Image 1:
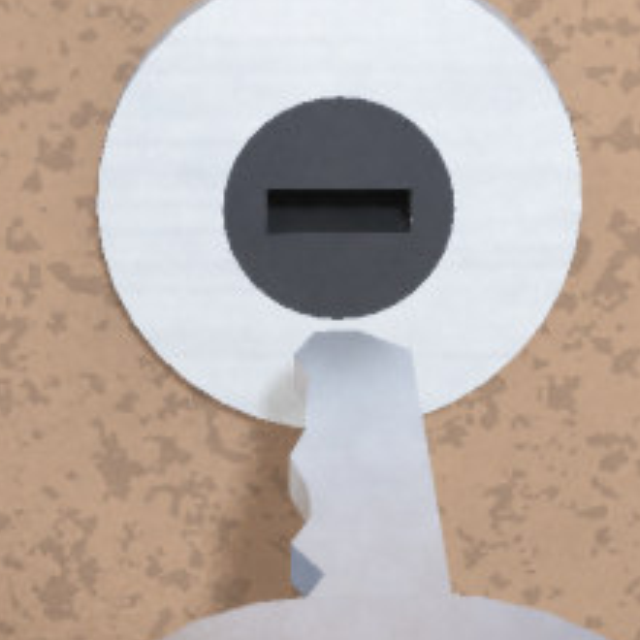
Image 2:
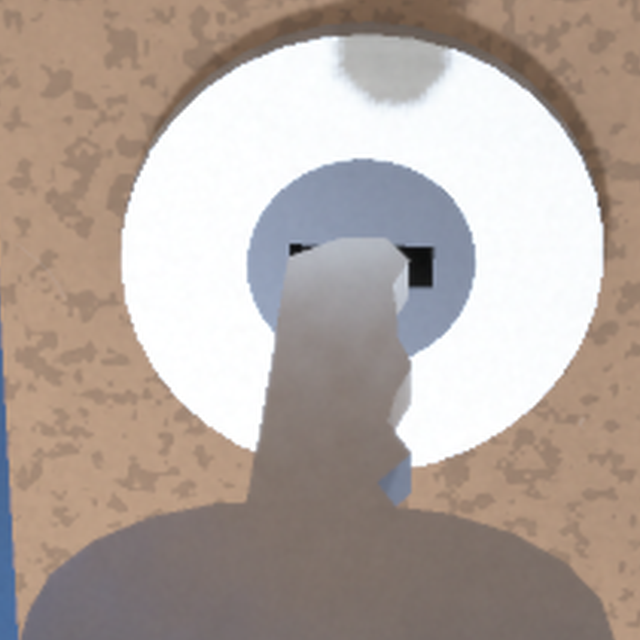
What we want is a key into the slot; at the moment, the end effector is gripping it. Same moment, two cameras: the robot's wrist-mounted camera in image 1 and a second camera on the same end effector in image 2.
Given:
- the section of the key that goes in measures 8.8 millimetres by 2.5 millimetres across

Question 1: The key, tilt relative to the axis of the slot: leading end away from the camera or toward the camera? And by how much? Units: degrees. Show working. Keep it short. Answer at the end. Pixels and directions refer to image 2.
If it were straight, the key would be seen about 26° from end-on
It's seen about 25° from end-on
Its rear end leans 26 - 25 = 1° toward the camera, so its leading end points away from the camera
Final answer: 1° away
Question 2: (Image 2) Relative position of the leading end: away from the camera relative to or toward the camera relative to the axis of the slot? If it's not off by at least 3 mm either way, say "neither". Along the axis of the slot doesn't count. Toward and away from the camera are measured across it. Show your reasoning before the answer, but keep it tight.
Image 2: leading end at x=364, y=256, slot at x=360, y=266
Image 1: leading end at x=336, y=349, slot at x=338, y=211
Let g be the gap along the axis, d the offset away from image 2's camera, and s the offset to the right in image 2
s ≈ 0.2 mm
In image 2 it looks -0.5 mm out along the axis: 0.44 g + 0.9 d = -0.5
In image 1 it looks 8.3 mm out along the axis: 0.38 g - 0.93 d + 0.03 s = 8.3
Solving: g = 9.3 mm, d = -5.1 mm
Final answer: toward
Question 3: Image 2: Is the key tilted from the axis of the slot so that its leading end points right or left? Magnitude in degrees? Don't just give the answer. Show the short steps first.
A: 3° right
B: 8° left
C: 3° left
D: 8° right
Leading end at x=364, y=256
30 mm back along its center line: x=334, y=512
If it were straight, that would be at x=365, y=520
The difference has a component of 31.0 px left
At about 19.6 px/mm, that's 31.0 / 19.6 = 1.6 mm
Its rear end leans asin(1.6 / 30) = 3° that way, so its leading end points right
Final answer: A
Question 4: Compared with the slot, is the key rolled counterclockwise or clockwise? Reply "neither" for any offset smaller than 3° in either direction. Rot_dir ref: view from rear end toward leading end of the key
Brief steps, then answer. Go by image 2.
Across its leading end, its midline runs from x=342, y=256 to x=386, y=257
Matched to the slot, that would run from x=342, y=255 to x=386, y=257
So it's rolled about 0°
Final answer: neither
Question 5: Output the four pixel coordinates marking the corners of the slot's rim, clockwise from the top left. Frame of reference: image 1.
x=265, y=188, x=411, y=188, x=410, y=233, x=266, y=233
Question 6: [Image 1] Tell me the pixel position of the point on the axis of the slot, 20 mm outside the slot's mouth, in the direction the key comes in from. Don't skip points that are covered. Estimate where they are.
x=337, y=346
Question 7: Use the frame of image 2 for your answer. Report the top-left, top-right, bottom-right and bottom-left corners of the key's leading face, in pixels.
x=343, y=237, x=387, y=238, x=385, y=276, x=342, y=274
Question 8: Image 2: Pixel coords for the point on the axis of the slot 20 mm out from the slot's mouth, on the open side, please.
x=361, y=421
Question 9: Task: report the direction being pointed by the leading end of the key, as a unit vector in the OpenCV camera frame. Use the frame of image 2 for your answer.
[0.12, -0.59, 0.80]
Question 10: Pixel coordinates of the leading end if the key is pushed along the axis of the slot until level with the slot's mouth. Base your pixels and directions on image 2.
x=364, y=191
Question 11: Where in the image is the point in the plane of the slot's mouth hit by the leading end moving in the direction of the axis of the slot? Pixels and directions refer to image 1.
x=337, y=287
